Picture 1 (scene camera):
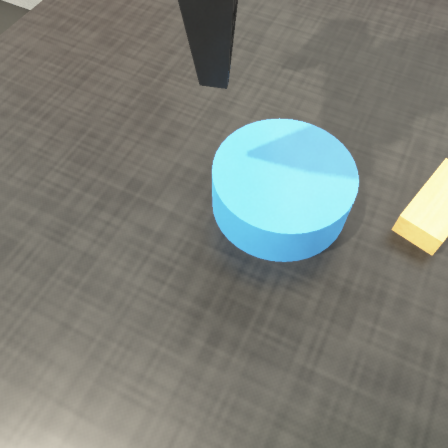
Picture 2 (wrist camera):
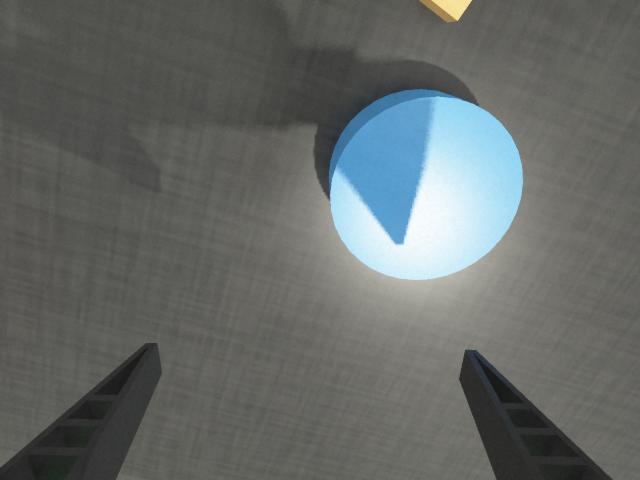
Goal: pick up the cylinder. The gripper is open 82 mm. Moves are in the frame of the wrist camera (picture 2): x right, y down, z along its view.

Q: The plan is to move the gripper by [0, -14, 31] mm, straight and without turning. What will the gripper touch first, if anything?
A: Nothing
